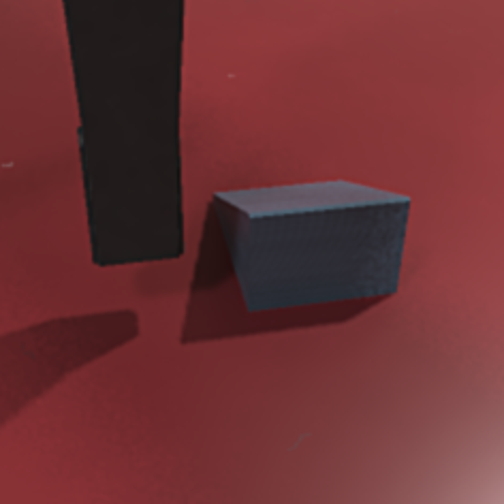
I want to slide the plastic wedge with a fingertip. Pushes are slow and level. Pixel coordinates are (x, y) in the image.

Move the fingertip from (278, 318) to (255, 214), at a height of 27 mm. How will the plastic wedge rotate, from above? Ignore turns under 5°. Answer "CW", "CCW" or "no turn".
CW
